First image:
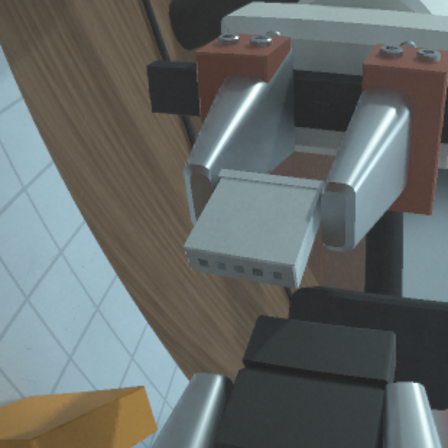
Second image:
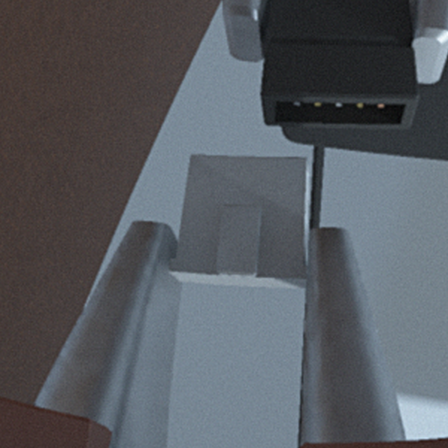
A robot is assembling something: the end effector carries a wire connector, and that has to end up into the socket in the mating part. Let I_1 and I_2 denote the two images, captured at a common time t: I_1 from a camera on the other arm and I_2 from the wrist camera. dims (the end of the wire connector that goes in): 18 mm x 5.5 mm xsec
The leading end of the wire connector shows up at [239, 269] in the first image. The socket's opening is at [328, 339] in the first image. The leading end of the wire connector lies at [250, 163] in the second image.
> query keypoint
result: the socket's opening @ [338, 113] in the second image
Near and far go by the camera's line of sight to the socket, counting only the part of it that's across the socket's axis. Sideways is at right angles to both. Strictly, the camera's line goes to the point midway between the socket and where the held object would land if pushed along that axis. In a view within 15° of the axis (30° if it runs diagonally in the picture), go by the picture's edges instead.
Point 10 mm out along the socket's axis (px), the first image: [340, 290]
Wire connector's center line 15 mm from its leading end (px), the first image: [268, 203]
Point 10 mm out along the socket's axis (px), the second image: [338, 178]
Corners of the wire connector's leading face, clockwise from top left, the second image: [190, 153], [307, 156], [308, 171], [198, 168]
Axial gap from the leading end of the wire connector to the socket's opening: 2.8 mm
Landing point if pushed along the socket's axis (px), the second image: [251, 147]
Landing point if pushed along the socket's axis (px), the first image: [233, 283]

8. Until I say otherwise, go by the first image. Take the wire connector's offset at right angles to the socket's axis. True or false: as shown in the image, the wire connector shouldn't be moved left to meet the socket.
True

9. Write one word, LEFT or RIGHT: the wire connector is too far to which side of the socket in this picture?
LEFT

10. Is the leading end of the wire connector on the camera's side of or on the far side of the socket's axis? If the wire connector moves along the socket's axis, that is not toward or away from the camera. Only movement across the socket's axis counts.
Camera's side
